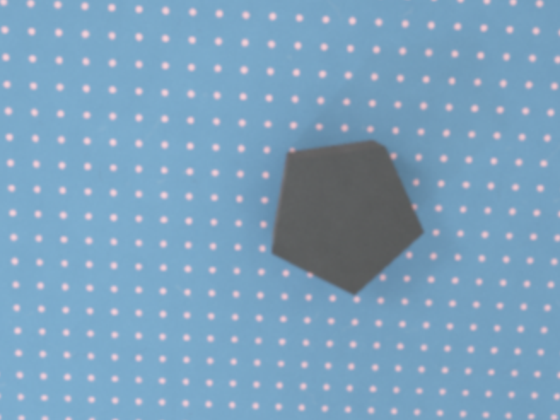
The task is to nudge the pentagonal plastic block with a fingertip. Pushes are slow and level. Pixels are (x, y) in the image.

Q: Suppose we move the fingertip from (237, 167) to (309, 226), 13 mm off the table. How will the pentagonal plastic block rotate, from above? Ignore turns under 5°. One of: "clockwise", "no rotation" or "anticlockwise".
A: anticlockwise
